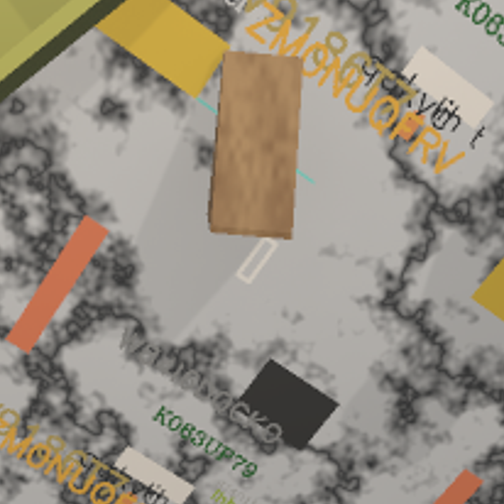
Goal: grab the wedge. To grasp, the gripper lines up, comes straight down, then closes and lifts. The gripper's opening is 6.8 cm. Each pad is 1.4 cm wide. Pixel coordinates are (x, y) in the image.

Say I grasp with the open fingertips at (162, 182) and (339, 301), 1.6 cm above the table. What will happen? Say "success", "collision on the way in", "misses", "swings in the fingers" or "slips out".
slips out
